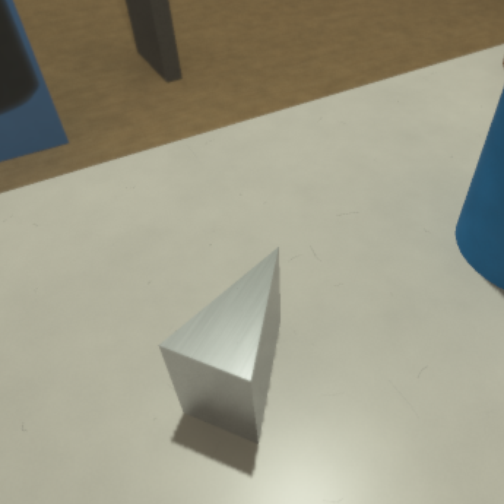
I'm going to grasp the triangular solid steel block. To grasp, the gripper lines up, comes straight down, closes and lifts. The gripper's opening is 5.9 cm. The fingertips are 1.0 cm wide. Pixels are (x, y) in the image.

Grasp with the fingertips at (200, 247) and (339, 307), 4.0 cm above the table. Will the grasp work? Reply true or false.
true
